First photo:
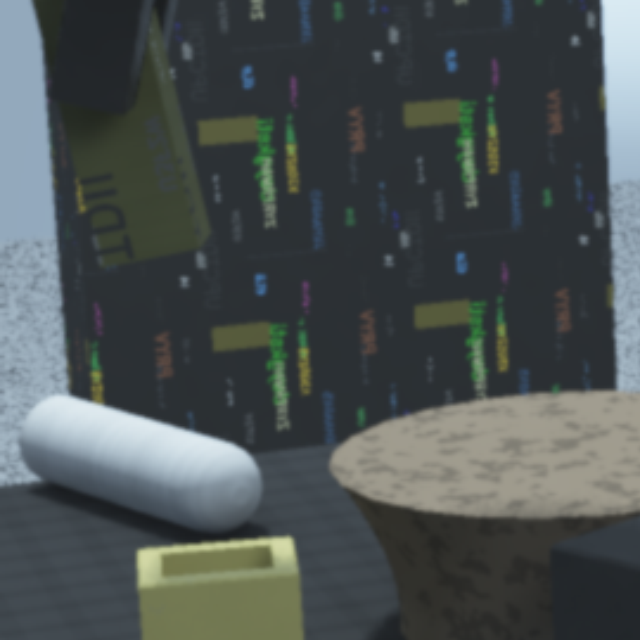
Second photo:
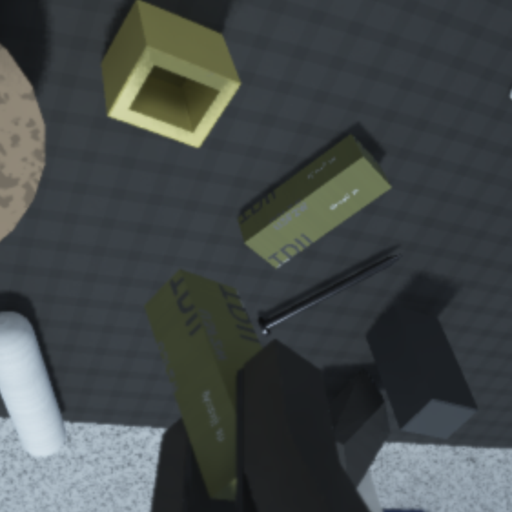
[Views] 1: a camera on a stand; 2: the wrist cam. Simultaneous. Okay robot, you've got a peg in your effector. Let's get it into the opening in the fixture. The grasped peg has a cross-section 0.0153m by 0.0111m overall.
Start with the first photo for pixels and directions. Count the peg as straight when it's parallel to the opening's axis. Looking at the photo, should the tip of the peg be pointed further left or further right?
It should be pointed further left.
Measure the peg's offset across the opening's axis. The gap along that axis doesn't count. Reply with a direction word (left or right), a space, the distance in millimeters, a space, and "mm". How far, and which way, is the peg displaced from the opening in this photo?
left 5.8 mm
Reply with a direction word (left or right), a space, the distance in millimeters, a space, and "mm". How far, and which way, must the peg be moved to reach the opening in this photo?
right 5.8 mm
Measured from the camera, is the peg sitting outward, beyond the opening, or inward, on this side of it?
Outward
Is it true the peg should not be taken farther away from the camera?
Yes
